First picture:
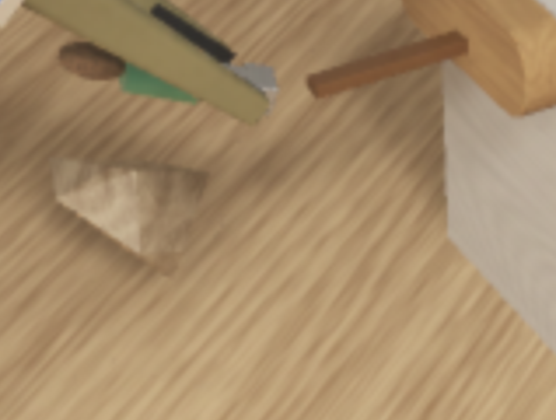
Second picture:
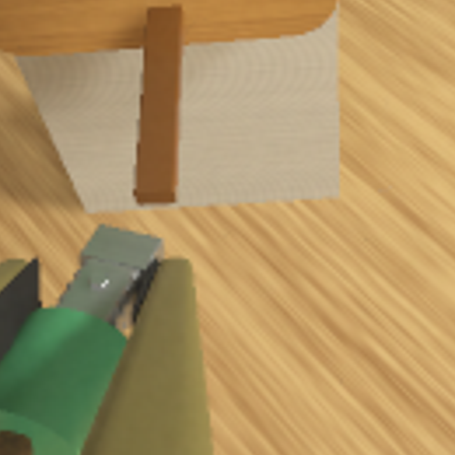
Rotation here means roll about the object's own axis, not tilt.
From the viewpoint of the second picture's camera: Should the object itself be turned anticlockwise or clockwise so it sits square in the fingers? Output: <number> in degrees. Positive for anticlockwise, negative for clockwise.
3
